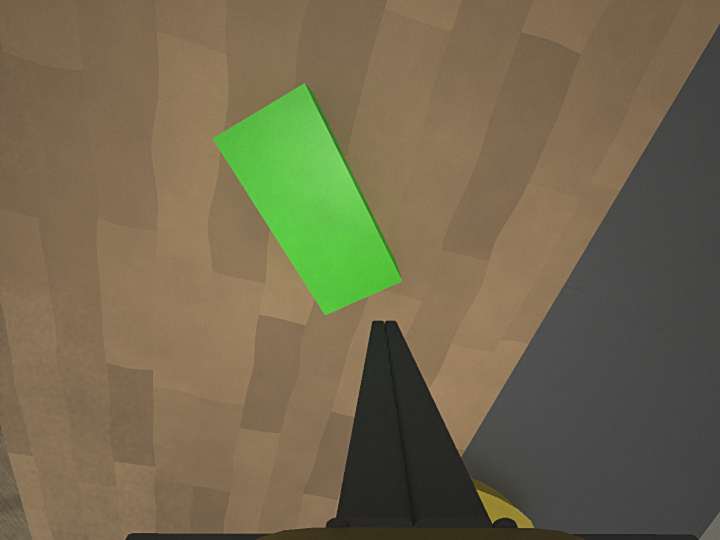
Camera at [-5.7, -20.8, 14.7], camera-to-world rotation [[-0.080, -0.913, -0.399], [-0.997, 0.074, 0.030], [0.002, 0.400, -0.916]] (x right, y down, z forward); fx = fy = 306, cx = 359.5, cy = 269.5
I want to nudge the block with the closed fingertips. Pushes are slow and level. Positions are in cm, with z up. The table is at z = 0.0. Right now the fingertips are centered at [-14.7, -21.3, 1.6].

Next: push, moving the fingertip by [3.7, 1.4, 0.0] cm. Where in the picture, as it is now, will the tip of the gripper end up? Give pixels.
[350, 263]

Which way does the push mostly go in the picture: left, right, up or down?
up

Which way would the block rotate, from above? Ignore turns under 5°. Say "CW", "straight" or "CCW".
straight
